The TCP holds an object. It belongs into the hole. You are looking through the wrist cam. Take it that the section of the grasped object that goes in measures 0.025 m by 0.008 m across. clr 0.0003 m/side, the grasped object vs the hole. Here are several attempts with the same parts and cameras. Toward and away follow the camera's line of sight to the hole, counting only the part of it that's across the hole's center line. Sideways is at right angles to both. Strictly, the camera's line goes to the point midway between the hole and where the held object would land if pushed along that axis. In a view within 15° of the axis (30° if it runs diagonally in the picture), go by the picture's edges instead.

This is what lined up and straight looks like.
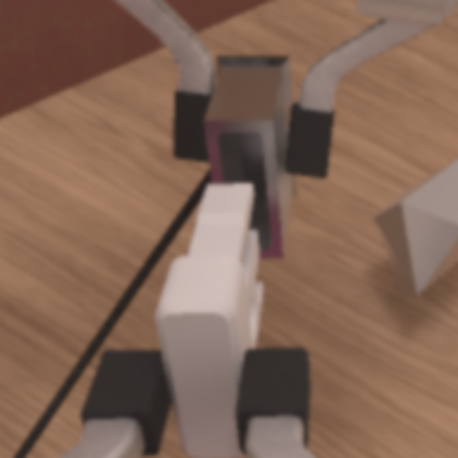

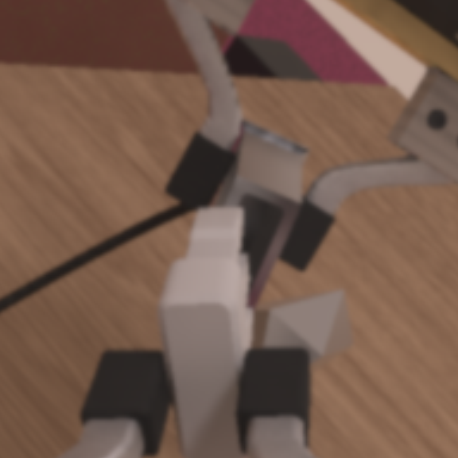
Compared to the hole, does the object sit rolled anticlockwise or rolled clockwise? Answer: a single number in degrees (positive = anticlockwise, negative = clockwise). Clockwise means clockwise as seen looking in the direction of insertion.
26

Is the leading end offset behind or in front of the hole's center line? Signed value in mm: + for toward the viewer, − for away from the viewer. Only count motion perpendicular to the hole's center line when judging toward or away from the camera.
0.9
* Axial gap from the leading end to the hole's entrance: 6.6 mm

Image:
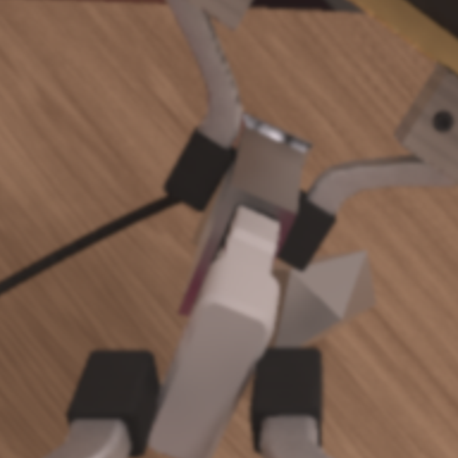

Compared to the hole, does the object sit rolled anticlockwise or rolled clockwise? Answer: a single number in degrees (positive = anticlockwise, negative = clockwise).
0

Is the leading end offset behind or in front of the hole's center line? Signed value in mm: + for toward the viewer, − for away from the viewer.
2.2
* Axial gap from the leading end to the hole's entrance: 4.1 mm

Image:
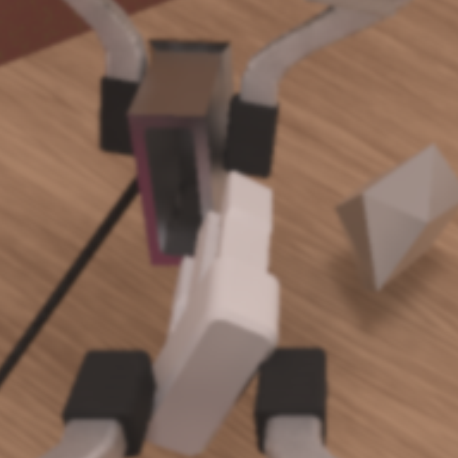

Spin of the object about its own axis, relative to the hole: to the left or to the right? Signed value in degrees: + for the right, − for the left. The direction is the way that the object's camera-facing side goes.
29

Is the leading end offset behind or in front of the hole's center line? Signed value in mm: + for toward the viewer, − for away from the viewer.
-1.2
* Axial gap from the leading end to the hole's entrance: 4.9 mm

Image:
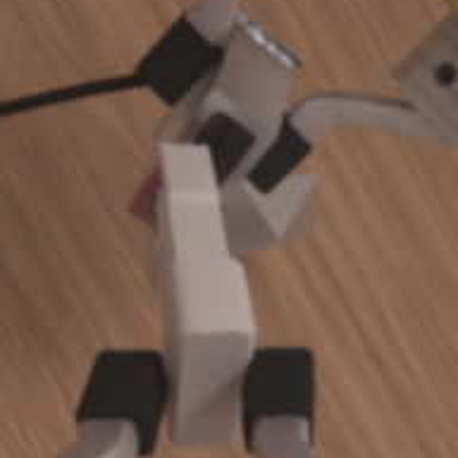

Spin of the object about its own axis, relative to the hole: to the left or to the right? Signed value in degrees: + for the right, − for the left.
-27

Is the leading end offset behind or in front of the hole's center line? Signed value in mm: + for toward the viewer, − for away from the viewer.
-2.1
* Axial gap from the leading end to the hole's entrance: 6.3 mm

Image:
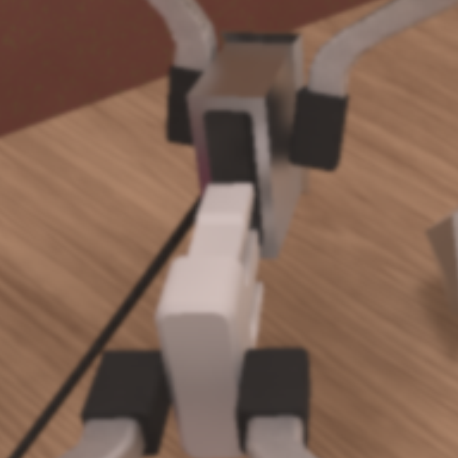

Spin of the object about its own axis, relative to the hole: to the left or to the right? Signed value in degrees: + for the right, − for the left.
0

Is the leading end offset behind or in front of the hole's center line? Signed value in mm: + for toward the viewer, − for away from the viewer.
-9.8
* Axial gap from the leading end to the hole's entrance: 1.6 mm
